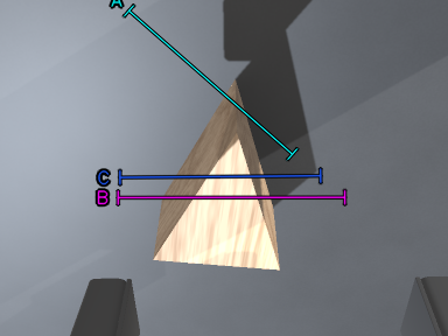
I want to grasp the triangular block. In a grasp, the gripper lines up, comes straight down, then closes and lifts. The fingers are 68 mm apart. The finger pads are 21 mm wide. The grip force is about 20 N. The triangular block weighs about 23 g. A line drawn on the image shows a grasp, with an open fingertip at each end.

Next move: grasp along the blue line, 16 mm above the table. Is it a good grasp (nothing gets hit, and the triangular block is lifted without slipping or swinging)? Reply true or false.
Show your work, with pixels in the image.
Open fingertips: (120, 177) and (320, 175)
Way in: clear.
The fingers overlap it by 16 mm from their tips.
Width at the pads: 30 mm
Once gripped, the pads press on it about 20° from head-on.
Weight: about 23 g
Center of mass: (222, 193), 7 mm horizontally from the middle of where it's gripped
The pads can hold that.
Answer: true
